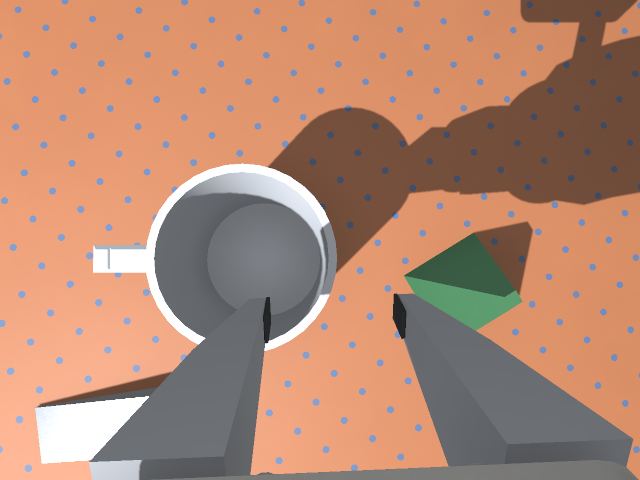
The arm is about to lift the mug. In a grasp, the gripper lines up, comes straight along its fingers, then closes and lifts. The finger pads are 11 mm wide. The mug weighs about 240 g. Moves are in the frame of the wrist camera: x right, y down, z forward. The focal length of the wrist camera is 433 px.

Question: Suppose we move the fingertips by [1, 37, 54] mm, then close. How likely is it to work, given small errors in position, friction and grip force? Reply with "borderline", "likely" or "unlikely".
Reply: unlikely

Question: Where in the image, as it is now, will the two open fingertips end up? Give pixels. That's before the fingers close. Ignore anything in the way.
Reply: [285, 367] and [377, 363]
